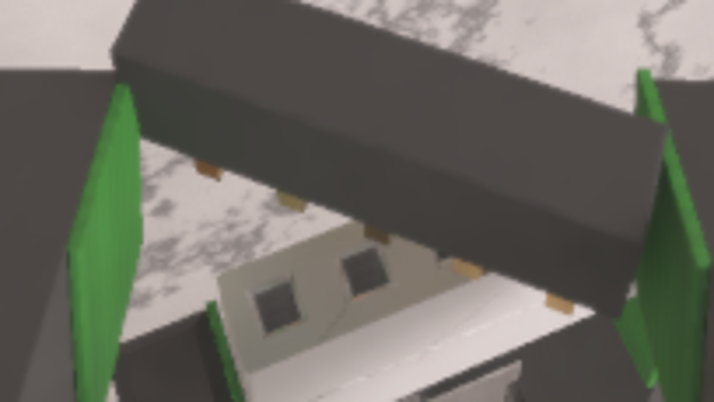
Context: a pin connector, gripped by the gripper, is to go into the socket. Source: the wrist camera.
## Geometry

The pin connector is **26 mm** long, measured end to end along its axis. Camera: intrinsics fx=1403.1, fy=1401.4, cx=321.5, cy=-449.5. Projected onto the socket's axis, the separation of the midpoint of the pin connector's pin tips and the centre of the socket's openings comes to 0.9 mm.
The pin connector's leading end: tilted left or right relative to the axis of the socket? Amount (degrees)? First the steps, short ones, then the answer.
Leading end at (381,228)
20 mm back along its center line: (381,124)
If it were straight, that would be at (381,124)
The difference has a component of 0.0 px left
At about 12.95 px/mm, that's 0.0 / 12.95 = 0.0 mm
Its rear end leans asin(0.0 / 20) = 0° that way
So: 0°

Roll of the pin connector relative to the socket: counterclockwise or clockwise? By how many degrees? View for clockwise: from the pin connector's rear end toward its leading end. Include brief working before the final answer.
Across its leading end, its midline runs from (201,160) to (575,302)
Matched to the socket, that would run from (191,304) to (557,157)
So it's rolled about 42° clockwise
So: 42° clockwise

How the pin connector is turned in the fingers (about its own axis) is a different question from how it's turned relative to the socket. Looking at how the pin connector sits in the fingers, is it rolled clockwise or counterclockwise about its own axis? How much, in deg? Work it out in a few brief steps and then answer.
Across its leading end, its midline runs from (201,160) to (575,302)
Square in the fingers, that would run from (184,224) to (579,232)
So it's rolled about 19° clockwise
So: 19° clockwise

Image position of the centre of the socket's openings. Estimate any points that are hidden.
(449,234)

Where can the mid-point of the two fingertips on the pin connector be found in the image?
(384,154)

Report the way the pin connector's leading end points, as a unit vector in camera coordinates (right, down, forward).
[0.03, 0.73, 0.68]

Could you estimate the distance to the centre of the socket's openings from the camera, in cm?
13.7 cm

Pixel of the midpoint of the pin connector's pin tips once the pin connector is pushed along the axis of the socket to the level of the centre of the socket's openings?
(381,232)
